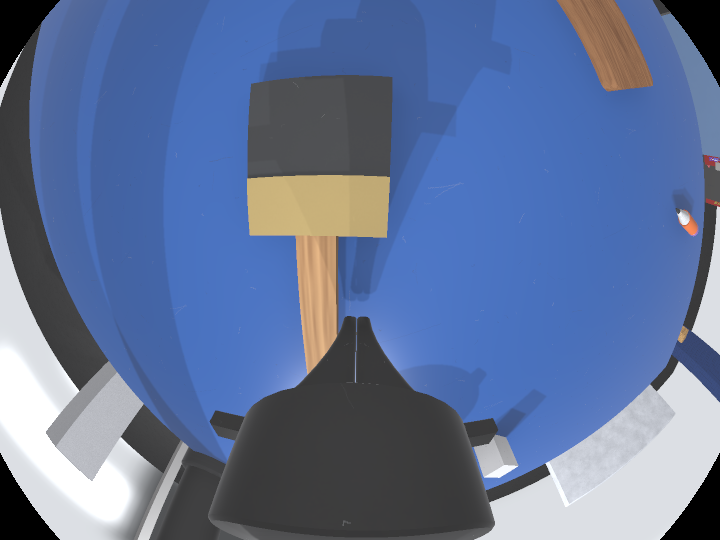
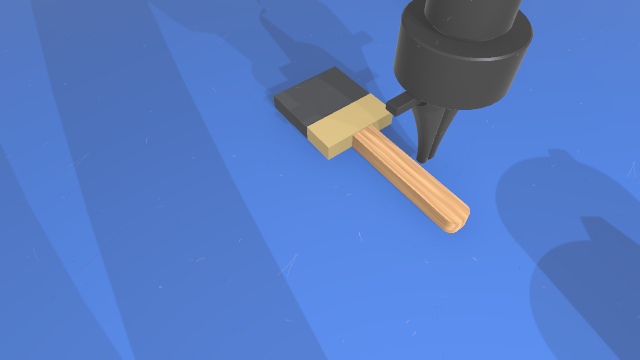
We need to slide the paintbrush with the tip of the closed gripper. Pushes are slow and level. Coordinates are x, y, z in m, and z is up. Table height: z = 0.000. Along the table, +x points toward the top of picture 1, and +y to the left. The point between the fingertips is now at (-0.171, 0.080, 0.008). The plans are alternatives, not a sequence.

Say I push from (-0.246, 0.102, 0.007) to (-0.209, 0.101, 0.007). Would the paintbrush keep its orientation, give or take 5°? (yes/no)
yes

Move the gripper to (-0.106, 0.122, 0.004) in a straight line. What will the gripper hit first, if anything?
The paintbrush

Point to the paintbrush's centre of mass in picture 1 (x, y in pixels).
(317, 216)

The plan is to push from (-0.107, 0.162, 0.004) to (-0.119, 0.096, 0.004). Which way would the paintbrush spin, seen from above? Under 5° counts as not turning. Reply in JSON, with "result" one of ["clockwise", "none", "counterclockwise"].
{"result": "none"}

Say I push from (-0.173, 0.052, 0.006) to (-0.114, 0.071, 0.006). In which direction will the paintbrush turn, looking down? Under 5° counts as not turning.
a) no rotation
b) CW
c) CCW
c

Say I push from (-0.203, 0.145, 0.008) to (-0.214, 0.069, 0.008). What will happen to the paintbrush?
It slides, and turns counterclockwise by about 20° (seen from above).

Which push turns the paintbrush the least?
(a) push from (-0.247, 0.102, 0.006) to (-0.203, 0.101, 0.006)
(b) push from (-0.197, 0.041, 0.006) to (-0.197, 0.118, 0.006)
(a)

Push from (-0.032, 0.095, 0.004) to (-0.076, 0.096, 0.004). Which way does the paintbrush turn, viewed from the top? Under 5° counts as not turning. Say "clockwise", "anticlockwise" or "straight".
straight

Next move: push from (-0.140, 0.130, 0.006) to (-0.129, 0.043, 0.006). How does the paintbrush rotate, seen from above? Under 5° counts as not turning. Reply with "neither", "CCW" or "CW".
CCW

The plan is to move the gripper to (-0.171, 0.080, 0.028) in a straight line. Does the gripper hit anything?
No

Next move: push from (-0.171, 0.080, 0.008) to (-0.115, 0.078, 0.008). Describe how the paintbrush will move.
It slides, and turns counterclockwise by about 5° (seen from above).

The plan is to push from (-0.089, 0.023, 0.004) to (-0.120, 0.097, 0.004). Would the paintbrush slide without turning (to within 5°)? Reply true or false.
true

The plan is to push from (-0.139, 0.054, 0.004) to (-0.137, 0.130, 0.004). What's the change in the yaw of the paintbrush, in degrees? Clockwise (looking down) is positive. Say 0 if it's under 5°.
36

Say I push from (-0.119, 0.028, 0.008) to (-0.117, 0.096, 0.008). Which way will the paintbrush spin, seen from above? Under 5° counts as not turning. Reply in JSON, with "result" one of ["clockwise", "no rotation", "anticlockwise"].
{"result": "no rotation"}

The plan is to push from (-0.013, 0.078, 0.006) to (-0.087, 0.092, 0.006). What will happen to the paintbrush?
It slides along with almost no turn.
